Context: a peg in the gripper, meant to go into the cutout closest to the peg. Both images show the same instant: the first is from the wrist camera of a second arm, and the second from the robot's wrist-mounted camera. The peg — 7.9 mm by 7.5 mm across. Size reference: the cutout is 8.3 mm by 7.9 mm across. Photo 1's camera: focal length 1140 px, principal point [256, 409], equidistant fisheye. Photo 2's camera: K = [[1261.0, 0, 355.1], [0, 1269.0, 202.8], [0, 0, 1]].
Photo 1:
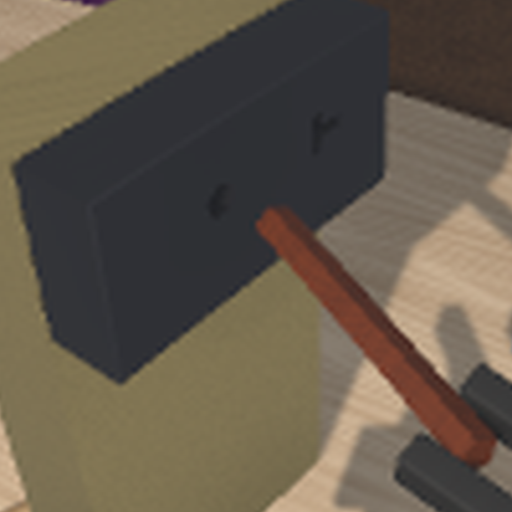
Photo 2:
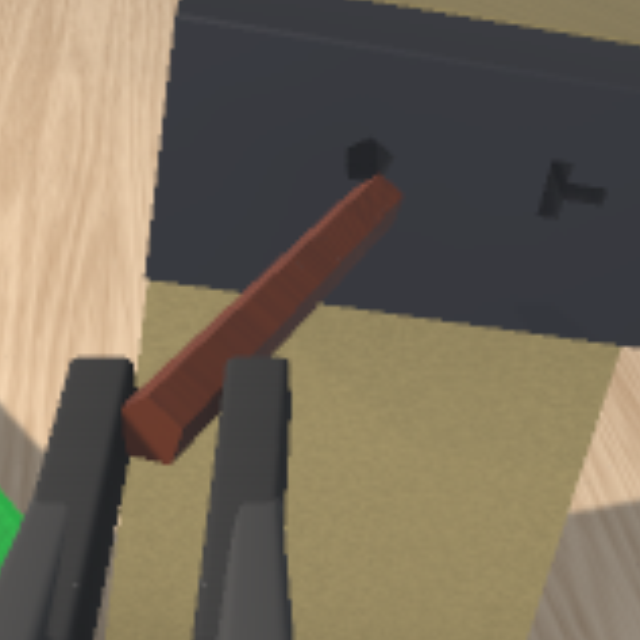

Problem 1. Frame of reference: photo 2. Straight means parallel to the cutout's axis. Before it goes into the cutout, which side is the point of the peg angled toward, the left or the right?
It's angled toward the right.
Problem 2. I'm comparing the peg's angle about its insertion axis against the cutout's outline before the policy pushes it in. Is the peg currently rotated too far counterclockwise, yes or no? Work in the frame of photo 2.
Yes.
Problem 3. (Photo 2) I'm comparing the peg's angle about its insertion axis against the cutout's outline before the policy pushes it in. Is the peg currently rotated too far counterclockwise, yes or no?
Yes.
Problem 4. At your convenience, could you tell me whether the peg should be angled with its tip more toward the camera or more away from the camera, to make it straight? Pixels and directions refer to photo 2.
Toward
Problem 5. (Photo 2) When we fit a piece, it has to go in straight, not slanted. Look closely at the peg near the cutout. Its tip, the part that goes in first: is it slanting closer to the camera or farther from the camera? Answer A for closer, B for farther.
B
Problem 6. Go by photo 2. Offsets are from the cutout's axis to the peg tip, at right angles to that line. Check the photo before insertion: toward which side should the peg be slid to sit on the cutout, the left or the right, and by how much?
The left, 1.4 mm
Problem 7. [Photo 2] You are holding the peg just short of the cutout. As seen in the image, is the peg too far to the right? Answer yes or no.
Yes
